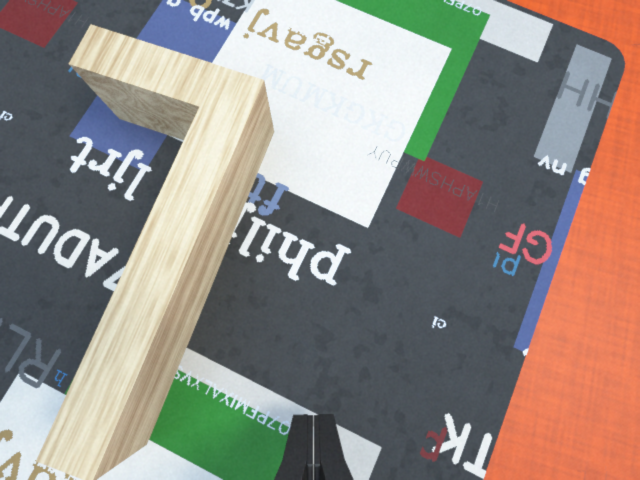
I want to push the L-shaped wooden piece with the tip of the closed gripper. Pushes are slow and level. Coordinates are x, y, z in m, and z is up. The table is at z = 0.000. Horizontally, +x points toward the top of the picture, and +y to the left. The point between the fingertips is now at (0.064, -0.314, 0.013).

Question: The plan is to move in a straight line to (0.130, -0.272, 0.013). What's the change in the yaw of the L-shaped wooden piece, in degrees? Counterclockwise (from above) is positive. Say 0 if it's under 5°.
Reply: 0

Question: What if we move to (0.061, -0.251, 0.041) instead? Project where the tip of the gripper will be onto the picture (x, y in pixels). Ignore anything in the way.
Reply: (29, 478)

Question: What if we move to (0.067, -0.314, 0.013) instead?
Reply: (313, 415)

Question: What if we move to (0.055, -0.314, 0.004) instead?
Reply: (313, 454)

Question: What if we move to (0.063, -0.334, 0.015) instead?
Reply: (384, 433)
